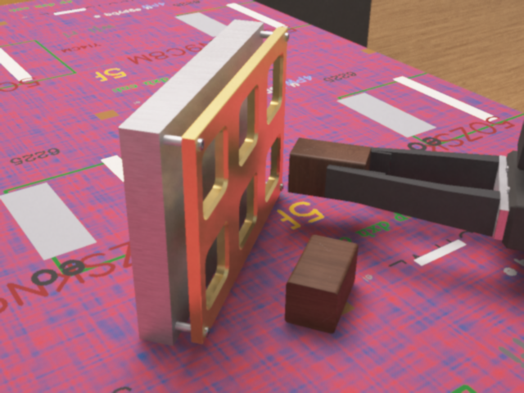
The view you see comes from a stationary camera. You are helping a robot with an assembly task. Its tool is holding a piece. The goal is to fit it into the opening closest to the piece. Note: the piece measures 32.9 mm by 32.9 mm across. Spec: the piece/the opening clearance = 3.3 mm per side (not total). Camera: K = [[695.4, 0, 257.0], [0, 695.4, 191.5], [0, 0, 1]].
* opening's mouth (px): [273, 167]
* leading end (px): [293, 164]
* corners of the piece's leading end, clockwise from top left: [299, 136], [297, 174], [287, 193], [289, 153]
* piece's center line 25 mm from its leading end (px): [326, 169]
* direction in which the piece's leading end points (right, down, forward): [-0.96, -0.15, 0.23]
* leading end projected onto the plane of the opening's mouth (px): [273, 161]
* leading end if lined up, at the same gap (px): [293, 170]
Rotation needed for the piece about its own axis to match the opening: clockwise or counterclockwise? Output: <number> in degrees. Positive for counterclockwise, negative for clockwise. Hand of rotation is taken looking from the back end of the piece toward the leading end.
3
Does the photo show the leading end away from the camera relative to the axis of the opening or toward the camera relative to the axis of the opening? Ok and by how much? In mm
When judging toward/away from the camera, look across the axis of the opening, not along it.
Hard to tell from this view: probably between 11.0 mm toward and 4.0 mm away. I'd look again from closer, or from another side.
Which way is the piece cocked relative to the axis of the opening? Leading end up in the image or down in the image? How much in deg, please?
0 degrees
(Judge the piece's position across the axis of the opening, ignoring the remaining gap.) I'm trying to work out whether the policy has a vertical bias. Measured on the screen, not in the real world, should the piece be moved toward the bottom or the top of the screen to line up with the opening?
Bottom
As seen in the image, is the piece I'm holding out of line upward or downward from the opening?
upward
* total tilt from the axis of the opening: 0 degrees
